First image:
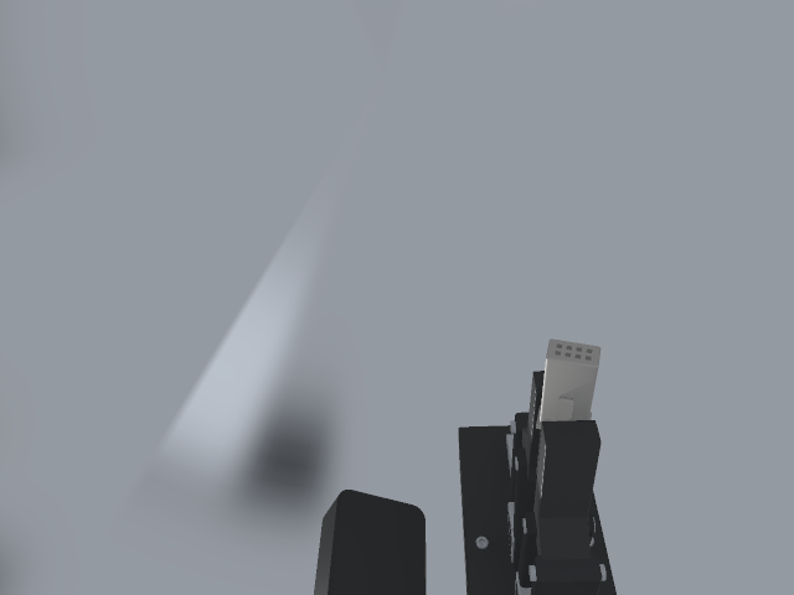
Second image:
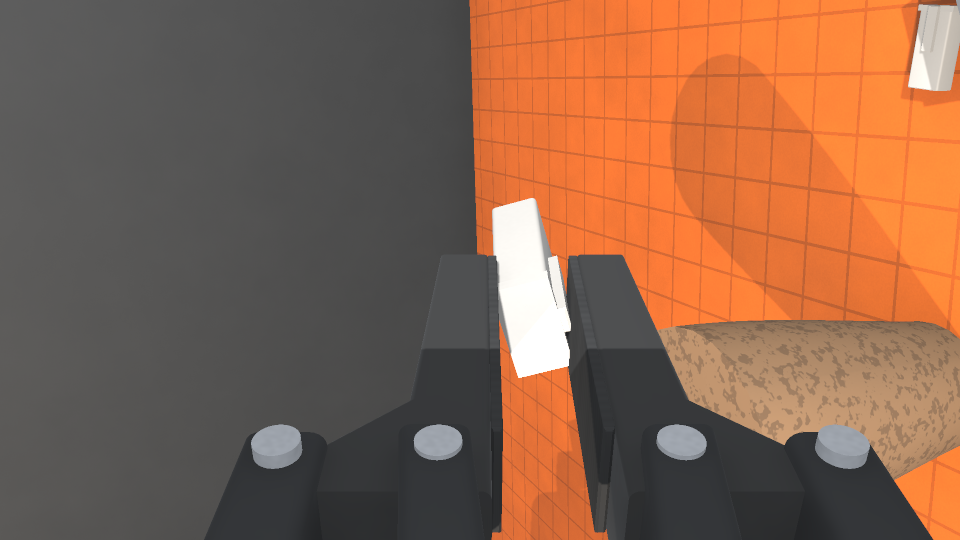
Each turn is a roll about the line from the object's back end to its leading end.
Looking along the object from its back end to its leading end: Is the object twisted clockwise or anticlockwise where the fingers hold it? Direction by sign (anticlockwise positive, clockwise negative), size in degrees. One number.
16
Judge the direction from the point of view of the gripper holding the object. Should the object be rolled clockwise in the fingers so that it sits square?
yes
